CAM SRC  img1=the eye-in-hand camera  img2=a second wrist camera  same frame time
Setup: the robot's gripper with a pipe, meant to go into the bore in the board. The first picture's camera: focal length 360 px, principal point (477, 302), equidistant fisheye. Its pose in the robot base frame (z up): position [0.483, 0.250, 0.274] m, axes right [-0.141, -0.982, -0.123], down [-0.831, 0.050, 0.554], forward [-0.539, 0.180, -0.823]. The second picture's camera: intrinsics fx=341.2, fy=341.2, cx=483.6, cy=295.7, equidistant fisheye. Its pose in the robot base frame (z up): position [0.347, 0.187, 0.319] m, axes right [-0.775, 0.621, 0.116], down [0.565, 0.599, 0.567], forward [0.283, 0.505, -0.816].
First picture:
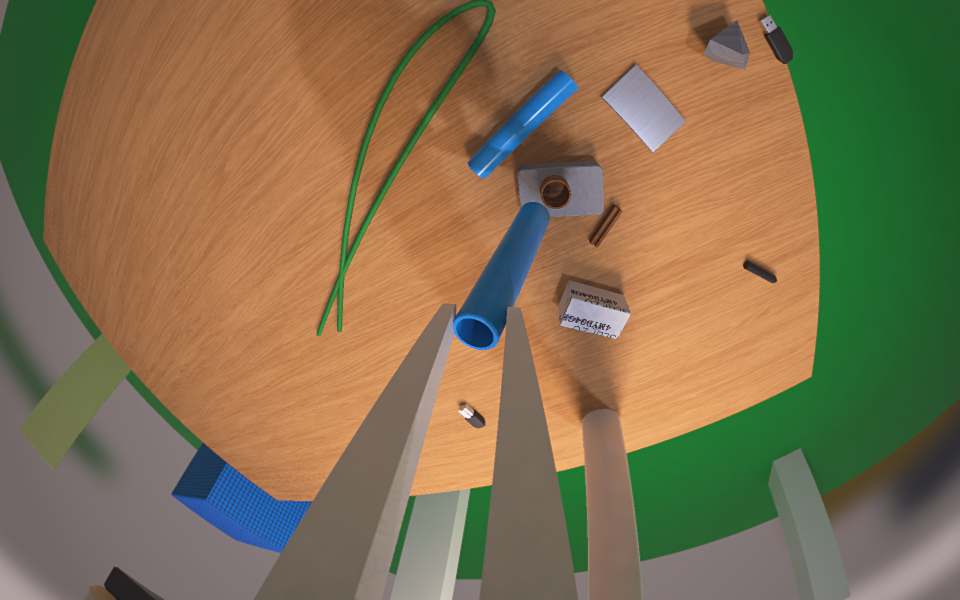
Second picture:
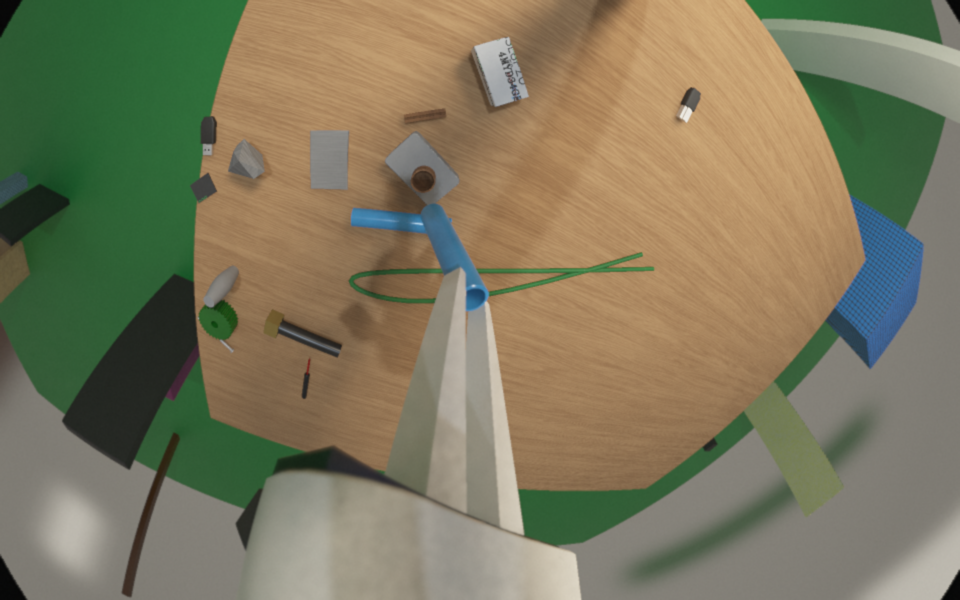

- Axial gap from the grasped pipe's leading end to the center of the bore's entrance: 4.71 cm
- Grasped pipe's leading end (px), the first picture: (534, 216)
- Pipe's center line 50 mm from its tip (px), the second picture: (449, 250)
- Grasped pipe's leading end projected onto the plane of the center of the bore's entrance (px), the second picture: (433, 195)
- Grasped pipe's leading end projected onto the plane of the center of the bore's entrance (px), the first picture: (533, 193)
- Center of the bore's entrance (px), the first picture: (556, 194)
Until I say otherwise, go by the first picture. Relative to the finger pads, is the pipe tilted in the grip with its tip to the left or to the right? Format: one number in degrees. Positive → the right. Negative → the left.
+14
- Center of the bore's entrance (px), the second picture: (423, 181)
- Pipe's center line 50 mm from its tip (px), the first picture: (510, 263)
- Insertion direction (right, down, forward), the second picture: [-0.12, -0.57, 0.82]
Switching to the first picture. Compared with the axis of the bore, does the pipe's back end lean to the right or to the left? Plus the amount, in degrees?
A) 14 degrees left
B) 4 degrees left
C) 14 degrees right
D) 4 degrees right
A
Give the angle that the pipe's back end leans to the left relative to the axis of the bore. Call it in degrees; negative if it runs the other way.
+14
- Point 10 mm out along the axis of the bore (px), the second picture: (422, 184)
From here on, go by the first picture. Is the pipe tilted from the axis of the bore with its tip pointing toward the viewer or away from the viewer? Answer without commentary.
Toward
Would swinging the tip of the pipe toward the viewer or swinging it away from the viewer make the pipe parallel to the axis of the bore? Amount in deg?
Away, 4 degrees
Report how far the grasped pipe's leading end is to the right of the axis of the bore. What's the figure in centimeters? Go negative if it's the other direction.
-1.57
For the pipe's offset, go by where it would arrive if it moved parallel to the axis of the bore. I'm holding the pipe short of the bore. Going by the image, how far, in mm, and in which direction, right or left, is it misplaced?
15.7 mm, left
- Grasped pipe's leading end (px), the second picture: (432, 214)
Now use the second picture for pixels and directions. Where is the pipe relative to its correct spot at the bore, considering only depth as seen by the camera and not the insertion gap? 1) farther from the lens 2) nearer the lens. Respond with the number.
1
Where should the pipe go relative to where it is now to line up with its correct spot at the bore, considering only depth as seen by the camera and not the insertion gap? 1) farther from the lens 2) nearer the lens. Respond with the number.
2
